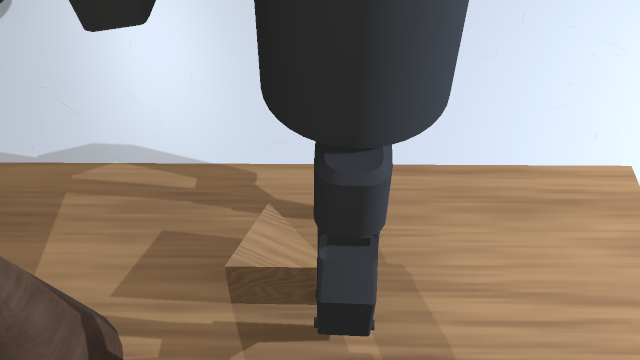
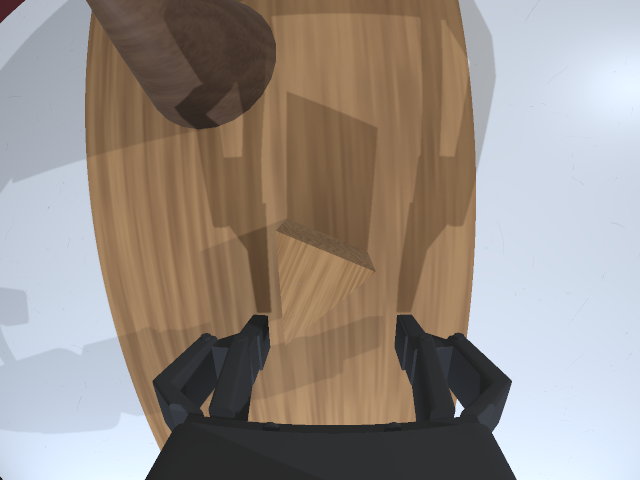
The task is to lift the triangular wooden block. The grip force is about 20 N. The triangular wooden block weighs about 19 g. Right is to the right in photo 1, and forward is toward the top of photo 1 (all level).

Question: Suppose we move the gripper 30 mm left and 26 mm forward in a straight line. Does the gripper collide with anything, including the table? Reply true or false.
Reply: true
